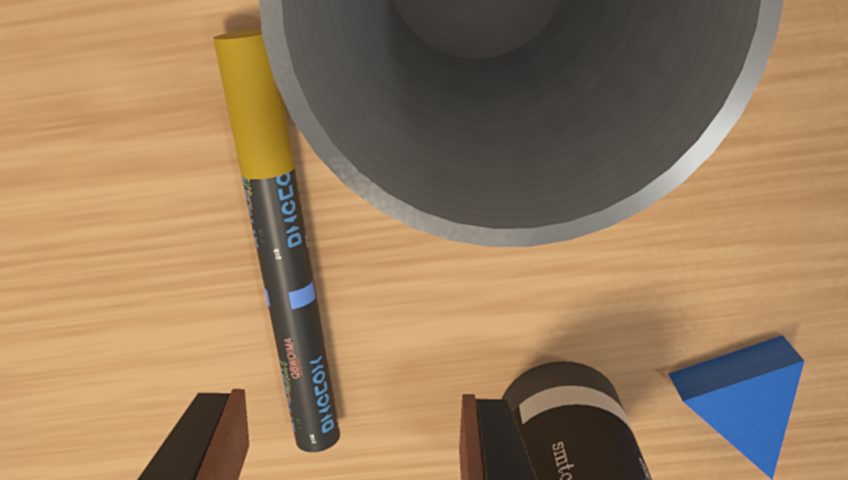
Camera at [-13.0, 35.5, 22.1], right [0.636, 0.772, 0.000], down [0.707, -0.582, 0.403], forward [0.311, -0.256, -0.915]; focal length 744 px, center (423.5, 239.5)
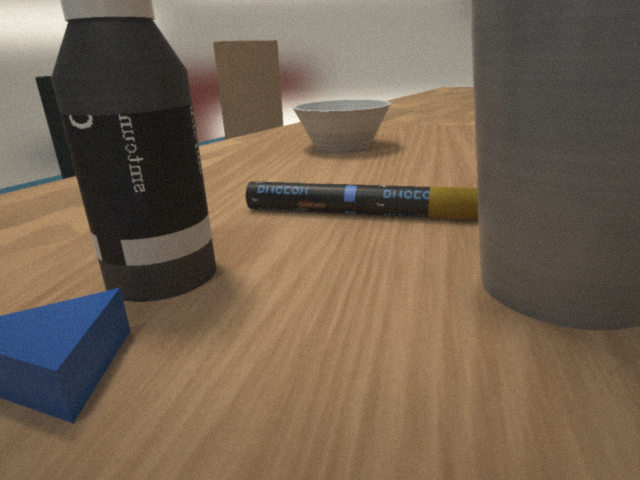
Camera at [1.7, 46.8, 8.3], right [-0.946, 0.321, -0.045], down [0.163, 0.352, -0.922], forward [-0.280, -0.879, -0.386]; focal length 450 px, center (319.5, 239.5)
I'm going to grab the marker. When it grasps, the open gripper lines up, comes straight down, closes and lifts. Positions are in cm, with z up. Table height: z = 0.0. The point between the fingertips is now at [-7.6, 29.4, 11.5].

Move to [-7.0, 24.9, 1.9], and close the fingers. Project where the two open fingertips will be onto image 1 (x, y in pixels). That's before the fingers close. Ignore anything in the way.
[225, 311] and [344, 314]

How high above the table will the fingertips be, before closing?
1.9 cm

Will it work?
No.

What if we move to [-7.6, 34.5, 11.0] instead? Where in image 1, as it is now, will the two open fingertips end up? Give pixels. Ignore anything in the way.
[476, 234] and [702, 240]

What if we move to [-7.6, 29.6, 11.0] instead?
[260, 394] and [466, 399]

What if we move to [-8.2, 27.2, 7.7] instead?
[198, 343] and [362, 347]
